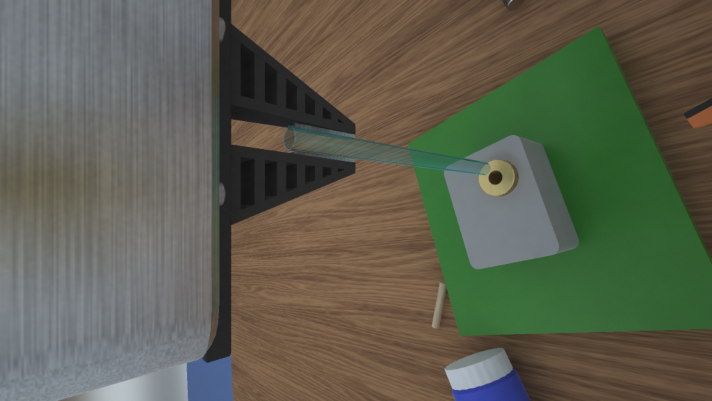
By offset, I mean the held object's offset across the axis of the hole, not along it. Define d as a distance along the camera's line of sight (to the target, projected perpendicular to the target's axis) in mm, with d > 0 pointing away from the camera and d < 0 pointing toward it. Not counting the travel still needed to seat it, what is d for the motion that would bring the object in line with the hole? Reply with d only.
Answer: -1.7

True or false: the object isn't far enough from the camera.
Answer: False

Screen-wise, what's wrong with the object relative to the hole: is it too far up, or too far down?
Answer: It's too far up on the screen.

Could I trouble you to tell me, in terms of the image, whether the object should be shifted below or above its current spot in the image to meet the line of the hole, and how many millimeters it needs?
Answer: Below, 3.9 mm
